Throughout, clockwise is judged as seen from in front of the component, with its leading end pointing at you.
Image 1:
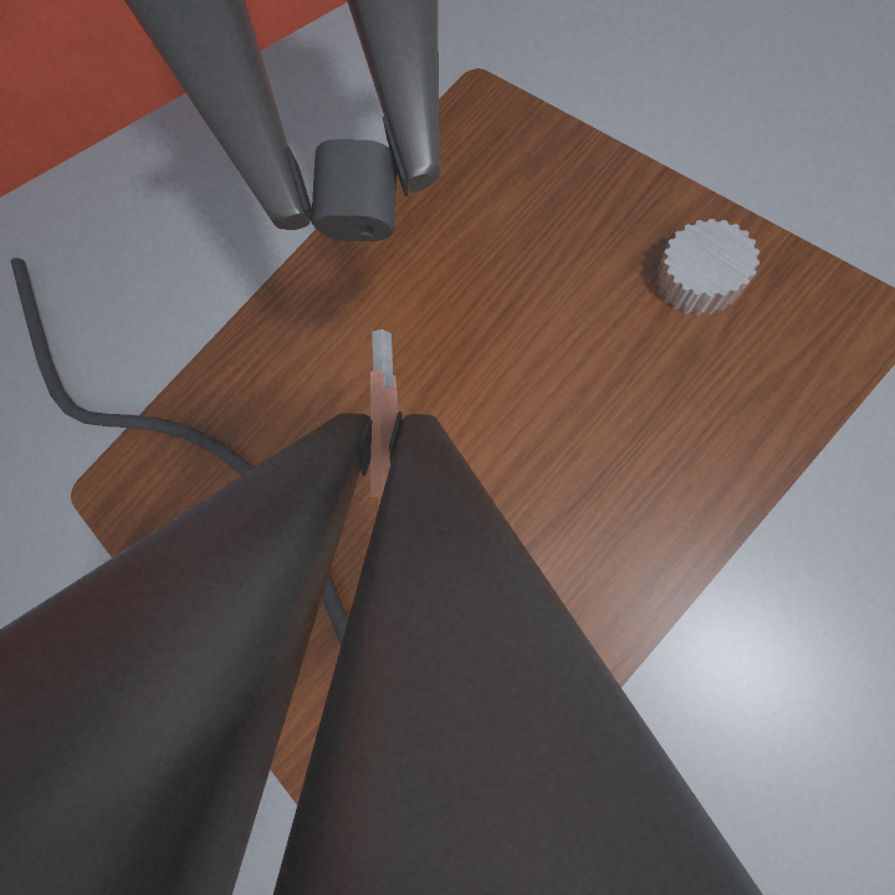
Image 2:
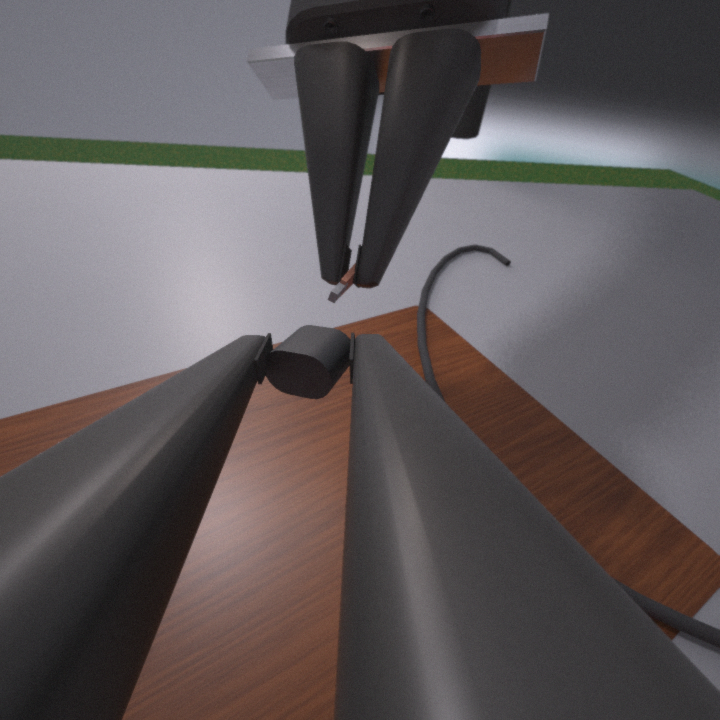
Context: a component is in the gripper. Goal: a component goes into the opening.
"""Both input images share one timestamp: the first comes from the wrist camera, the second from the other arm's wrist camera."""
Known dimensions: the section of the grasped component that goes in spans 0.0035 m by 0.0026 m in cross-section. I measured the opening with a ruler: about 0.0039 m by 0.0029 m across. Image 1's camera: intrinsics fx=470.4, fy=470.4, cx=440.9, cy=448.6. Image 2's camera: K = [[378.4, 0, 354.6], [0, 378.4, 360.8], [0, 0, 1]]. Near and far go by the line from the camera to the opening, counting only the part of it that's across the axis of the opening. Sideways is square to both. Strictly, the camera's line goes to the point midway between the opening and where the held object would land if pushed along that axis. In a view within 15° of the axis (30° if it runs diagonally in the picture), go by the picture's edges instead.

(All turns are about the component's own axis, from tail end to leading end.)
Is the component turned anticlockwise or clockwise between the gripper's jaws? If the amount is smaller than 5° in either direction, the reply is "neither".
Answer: Clockwise
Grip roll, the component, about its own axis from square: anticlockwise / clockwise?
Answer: Clockwise
